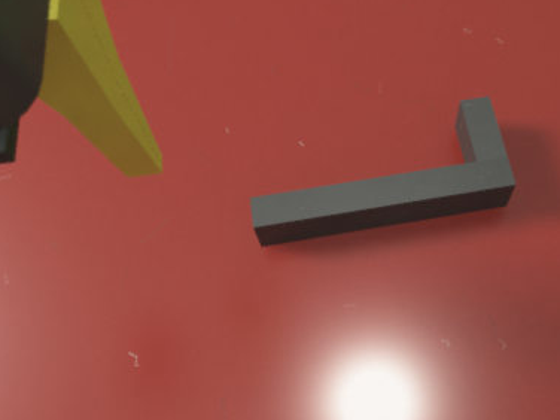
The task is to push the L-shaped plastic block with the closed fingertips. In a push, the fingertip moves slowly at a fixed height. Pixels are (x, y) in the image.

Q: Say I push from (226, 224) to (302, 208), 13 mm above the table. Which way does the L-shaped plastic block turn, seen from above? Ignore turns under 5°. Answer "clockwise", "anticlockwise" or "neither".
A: neither
